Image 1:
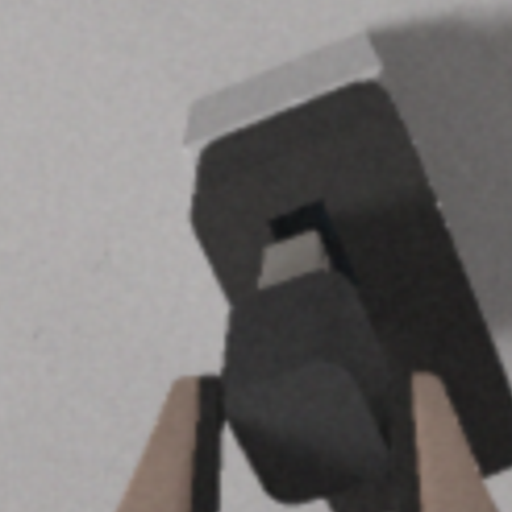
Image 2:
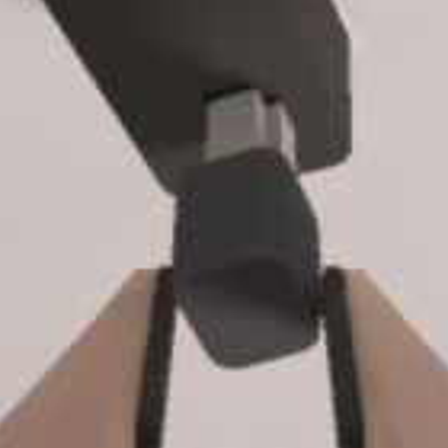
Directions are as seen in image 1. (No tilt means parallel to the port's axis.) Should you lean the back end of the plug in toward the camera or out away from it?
toward
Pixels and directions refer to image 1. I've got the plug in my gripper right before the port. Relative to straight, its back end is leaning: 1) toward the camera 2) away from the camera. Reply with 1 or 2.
2
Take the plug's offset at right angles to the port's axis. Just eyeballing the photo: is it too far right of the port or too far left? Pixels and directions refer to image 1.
It's too far left.
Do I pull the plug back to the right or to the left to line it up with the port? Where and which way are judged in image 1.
right
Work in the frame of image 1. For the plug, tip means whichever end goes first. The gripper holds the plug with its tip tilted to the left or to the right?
The tip is tilted to the right.
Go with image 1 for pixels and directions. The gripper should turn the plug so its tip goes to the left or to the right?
So the tip goes to the left.
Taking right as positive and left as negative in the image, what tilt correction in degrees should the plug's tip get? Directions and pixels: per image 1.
-3°
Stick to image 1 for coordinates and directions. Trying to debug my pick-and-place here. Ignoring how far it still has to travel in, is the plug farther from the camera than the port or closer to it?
Farther
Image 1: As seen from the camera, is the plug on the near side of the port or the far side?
far
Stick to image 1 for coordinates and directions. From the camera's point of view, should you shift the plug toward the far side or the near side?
The near side
